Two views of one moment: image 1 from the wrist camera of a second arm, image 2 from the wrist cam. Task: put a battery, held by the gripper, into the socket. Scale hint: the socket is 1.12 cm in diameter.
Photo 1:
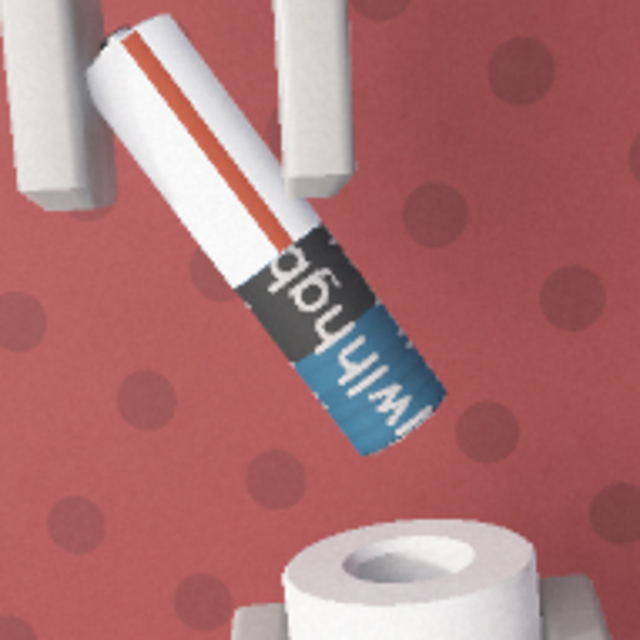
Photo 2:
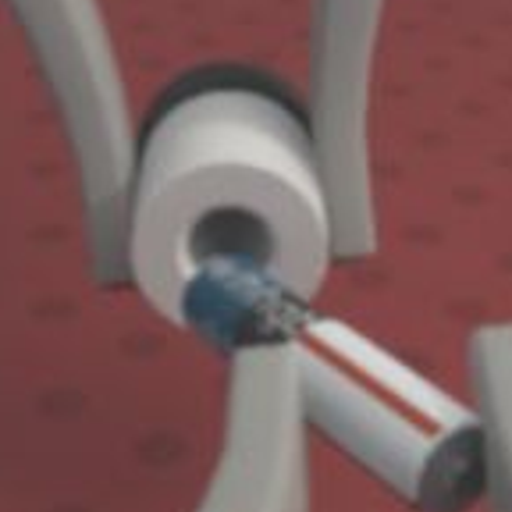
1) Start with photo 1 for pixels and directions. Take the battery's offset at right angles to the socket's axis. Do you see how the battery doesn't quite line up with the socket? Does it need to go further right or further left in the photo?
It needs to go further left.

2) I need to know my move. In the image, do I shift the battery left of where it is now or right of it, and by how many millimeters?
Left of it, 1 mm

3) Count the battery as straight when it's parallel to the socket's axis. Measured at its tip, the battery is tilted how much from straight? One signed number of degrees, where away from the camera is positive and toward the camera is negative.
-2°

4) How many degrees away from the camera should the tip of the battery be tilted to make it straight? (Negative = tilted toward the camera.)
2°

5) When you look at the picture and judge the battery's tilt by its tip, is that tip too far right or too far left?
The tip is too far right.

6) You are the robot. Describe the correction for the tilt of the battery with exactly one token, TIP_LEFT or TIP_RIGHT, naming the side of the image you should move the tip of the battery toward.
TIP_LEFT

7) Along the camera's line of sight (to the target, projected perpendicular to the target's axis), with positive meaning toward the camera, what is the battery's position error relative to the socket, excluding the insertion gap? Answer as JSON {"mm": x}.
{"mm": 1}

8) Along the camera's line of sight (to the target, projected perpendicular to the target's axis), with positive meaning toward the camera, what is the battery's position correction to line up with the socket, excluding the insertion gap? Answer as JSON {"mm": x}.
{"mm": -1}
